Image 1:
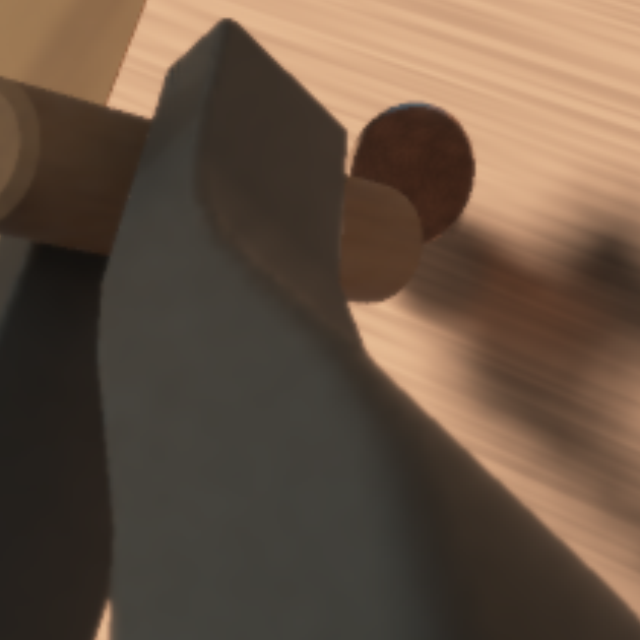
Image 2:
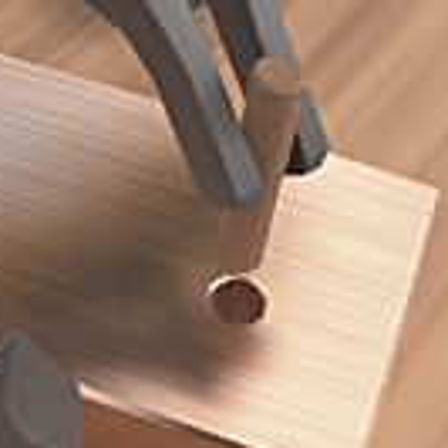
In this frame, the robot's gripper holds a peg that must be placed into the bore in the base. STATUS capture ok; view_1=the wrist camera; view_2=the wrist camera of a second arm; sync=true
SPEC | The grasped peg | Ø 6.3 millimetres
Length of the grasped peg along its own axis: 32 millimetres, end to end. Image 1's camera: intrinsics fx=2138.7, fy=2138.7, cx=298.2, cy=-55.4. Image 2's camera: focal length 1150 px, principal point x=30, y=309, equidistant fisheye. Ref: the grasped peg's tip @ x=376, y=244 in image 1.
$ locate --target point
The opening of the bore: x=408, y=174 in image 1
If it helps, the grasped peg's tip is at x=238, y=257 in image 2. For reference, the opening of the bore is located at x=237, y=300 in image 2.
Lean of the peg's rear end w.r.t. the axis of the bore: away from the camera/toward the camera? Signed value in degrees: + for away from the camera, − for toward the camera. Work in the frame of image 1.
1
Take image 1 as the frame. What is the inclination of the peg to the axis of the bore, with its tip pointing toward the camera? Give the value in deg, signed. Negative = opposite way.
1
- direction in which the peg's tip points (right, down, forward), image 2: [-0.01, 0.60, 0.80]
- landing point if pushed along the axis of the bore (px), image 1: x=407, y=255
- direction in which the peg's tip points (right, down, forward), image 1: [0.54, 0.23, 0.81]
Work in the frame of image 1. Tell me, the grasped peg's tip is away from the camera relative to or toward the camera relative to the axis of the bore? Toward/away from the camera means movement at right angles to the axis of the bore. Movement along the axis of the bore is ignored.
toward
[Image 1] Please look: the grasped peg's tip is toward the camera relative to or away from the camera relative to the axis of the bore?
toward
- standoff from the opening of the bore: 3.6 mm
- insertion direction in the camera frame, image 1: [0.51, 0.27, 0.82]
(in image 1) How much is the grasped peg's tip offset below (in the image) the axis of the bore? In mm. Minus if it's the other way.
4.1
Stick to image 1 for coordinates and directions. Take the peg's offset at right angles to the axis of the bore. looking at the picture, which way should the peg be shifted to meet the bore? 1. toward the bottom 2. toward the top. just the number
2
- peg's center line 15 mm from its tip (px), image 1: x=213, y=206
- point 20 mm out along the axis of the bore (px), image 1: x=210, y=96
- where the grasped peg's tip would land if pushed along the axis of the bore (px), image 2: x=235, y=273
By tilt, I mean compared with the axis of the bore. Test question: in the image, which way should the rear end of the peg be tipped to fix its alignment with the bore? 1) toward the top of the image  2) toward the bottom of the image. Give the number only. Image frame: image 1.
1
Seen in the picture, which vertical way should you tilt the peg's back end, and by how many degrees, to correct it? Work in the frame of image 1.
Up, 3°
